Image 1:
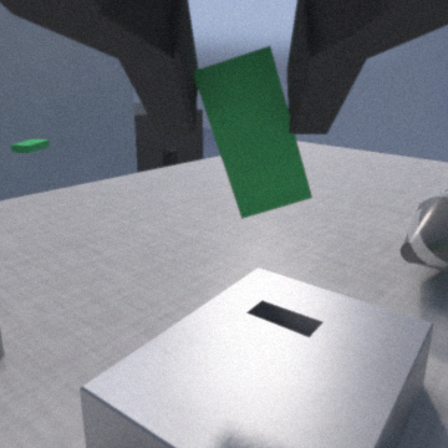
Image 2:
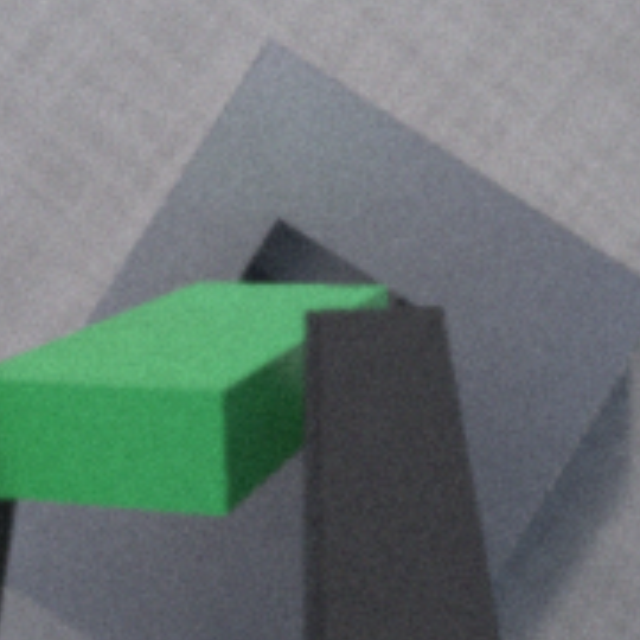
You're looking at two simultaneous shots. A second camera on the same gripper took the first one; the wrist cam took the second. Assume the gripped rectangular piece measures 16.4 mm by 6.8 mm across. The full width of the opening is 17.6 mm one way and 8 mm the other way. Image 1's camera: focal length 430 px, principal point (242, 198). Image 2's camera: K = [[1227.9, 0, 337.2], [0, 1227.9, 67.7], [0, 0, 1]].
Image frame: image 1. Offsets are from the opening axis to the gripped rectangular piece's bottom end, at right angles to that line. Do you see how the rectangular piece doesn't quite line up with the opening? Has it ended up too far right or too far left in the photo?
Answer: It's ended up too far left.
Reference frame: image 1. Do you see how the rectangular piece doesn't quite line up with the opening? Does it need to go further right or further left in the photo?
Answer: It needs to go further right.
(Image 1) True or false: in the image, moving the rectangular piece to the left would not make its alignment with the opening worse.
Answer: False
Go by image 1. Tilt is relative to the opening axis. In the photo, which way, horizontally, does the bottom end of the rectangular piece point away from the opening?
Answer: Right
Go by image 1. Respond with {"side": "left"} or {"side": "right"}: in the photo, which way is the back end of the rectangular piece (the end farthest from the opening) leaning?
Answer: {"side": "left"}
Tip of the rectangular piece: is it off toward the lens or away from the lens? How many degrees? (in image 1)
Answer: Away from the lens, 3°
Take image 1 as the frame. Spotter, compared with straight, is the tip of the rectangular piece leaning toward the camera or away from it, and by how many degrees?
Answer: Away from the camera, 3°
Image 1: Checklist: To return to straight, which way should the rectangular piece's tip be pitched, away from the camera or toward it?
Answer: The tip should be pitched 3° toward the camera.
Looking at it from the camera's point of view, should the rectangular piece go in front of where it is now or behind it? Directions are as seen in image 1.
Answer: front
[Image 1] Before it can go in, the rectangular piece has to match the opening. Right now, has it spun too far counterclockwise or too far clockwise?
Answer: counterclockwise
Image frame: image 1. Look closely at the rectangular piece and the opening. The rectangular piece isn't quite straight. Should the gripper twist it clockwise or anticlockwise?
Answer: clockwise
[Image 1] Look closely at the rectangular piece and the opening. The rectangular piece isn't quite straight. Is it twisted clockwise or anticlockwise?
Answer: anticlockwise
